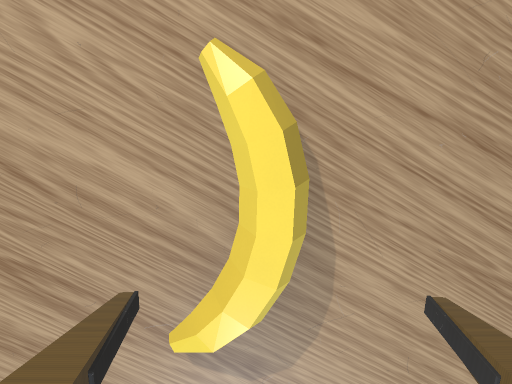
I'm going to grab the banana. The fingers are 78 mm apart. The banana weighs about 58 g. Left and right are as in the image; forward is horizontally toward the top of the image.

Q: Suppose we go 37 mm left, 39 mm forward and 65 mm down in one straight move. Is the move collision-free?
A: No.
